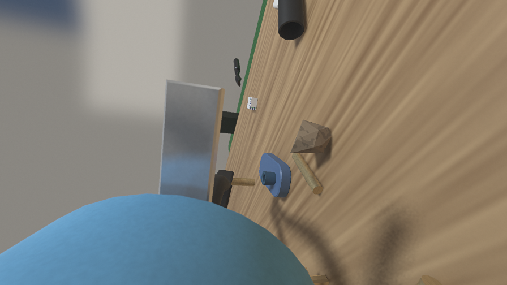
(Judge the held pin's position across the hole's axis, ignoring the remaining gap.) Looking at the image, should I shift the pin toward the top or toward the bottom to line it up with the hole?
Shift it toward the top of the image.
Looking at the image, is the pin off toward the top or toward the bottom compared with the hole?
It's off toward the bottom of the image.
